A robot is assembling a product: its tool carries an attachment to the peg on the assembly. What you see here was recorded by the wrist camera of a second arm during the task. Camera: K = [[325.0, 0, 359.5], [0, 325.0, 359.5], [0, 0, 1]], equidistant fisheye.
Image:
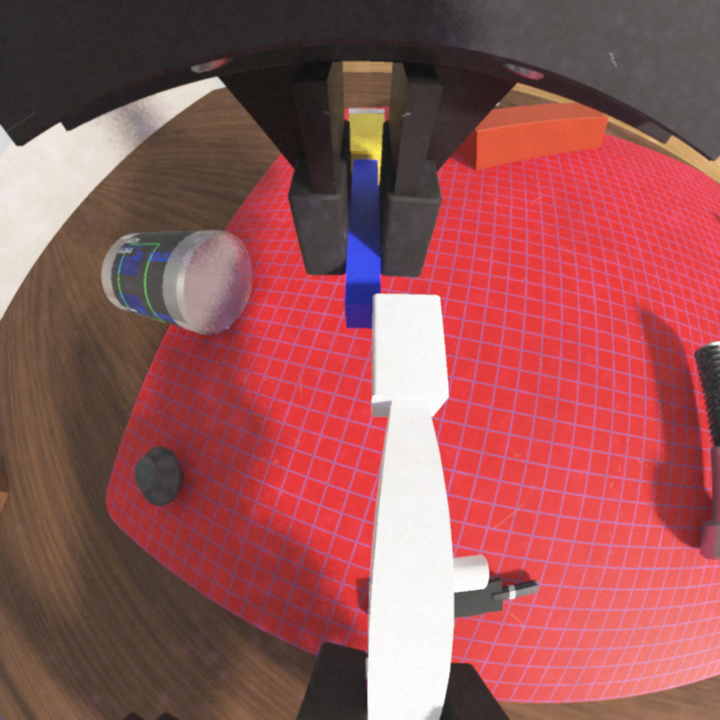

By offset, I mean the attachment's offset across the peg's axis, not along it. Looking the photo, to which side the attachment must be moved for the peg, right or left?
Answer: Left
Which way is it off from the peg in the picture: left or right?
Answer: Right
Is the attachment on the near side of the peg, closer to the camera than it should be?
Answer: Yes
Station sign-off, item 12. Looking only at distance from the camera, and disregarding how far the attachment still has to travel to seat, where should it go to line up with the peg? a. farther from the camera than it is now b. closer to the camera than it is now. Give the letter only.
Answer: a
